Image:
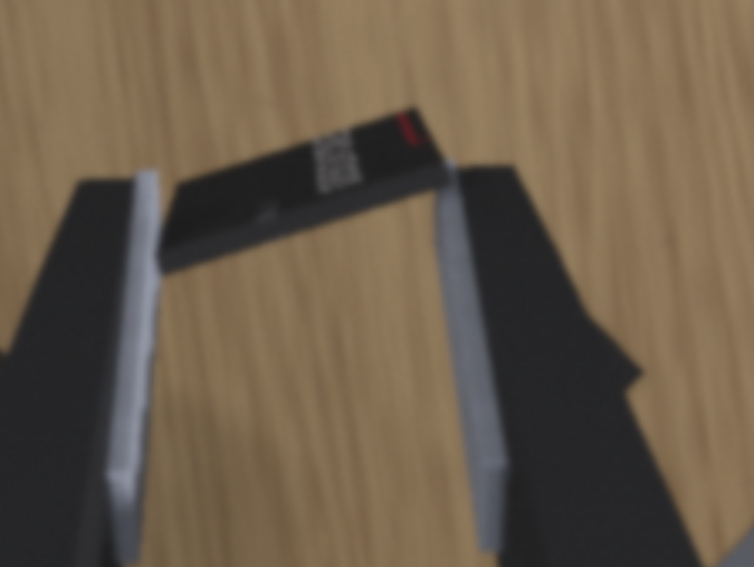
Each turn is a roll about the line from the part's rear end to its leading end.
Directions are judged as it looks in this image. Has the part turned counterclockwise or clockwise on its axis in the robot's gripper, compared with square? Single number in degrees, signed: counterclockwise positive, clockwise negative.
16

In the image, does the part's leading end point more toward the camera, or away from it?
Away
